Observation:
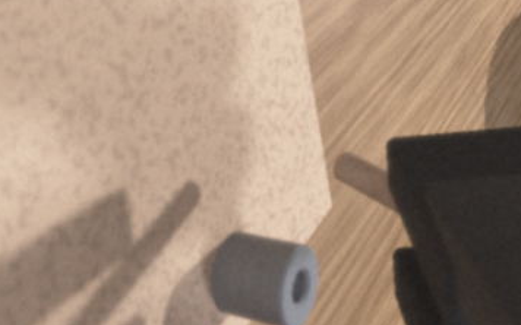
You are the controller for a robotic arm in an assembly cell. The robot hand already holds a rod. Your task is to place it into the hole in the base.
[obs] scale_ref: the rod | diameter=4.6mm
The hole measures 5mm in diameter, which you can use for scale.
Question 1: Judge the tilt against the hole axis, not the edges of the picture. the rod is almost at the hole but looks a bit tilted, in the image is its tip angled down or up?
its tip is angled up.

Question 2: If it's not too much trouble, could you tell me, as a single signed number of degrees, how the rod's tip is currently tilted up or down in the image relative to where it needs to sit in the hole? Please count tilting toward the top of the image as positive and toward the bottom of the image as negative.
+19°

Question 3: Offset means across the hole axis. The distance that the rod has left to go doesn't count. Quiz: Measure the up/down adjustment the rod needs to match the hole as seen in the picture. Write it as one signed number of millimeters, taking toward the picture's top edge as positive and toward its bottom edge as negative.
-19.0 mm

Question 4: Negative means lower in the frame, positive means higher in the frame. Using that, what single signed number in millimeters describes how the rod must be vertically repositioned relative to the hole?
-19.0 mm

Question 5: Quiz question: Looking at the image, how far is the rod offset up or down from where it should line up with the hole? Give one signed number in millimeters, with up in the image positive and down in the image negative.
+19.0 mm
